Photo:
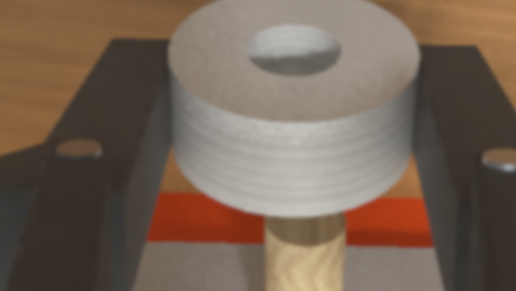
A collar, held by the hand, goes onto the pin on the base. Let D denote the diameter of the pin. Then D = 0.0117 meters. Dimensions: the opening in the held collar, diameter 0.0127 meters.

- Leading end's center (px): (291, 141)
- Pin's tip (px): (305, 220)
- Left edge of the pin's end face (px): (265, 219)
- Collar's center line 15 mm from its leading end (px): (293, 50)
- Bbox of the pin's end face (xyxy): [265, 194, 345, 246]
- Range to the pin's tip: 20.1 cm
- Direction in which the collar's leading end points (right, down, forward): [-0.01, 0.85, 0.52]
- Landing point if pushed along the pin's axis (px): (290, 219)
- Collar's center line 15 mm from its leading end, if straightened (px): (293, 50)
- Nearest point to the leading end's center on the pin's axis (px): (307, 141)
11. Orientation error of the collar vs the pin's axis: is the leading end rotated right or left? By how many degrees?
0°
